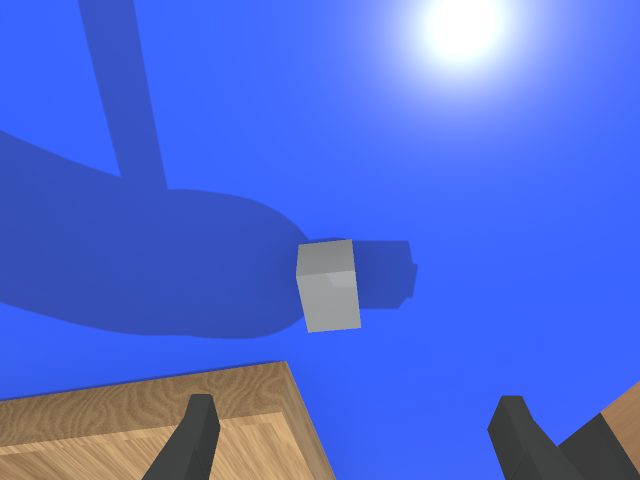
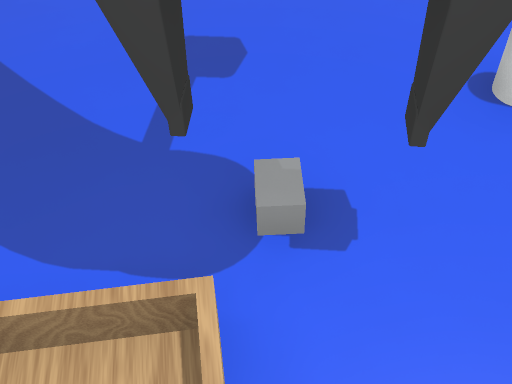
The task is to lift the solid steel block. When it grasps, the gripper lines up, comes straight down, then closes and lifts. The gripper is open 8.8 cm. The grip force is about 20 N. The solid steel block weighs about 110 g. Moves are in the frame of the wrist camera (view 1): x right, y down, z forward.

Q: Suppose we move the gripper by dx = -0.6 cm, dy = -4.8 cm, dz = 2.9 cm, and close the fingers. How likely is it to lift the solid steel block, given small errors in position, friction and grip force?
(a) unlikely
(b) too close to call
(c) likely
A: c
